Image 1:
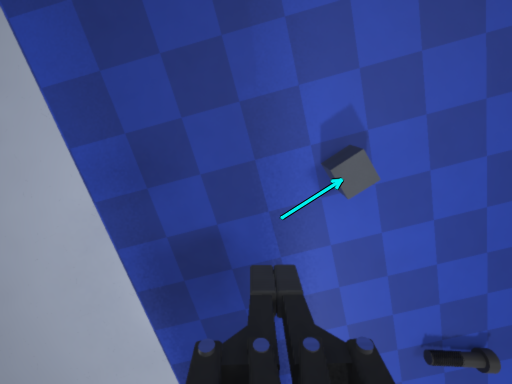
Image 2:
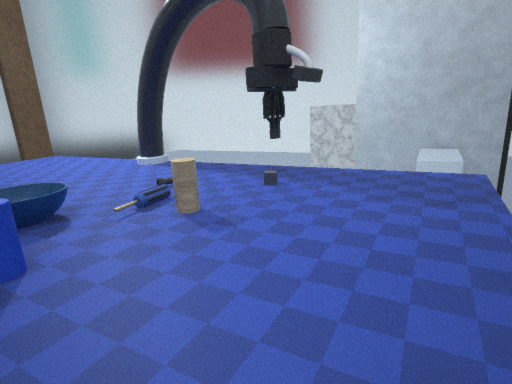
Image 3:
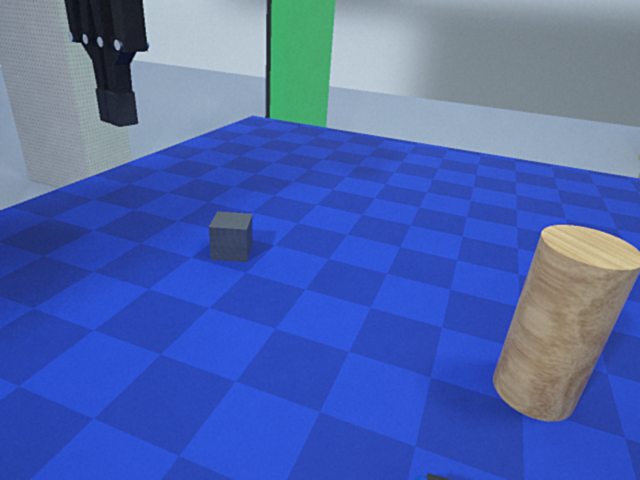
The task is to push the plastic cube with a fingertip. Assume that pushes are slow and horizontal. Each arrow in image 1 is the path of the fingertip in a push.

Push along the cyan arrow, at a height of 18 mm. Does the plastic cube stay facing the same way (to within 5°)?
Yes.
